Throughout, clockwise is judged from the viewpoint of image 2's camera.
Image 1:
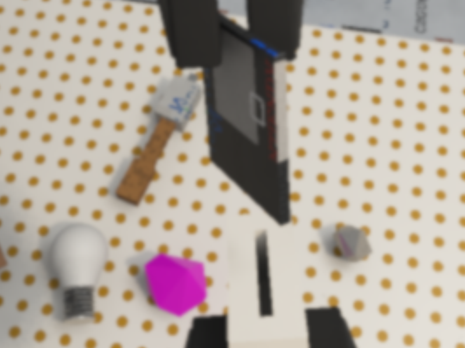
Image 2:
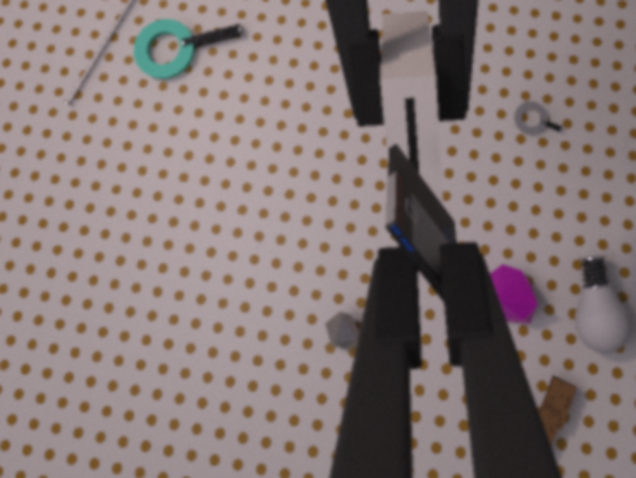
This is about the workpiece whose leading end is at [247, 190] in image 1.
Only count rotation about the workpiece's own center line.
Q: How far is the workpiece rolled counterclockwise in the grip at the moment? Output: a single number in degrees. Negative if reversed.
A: 30
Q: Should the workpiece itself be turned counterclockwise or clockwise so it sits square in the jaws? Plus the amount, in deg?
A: Clockwise, 30°
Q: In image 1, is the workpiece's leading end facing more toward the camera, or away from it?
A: Away
